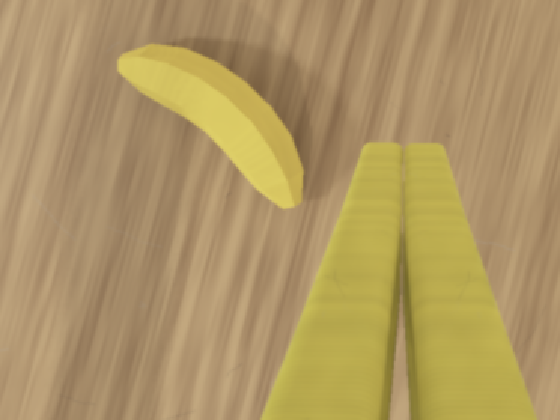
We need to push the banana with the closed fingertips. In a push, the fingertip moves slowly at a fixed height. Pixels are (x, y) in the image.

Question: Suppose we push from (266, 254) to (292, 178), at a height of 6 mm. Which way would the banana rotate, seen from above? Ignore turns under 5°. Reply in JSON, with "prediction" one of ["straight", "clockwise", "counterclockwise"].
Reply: {"prediction": "counterclockwise"}
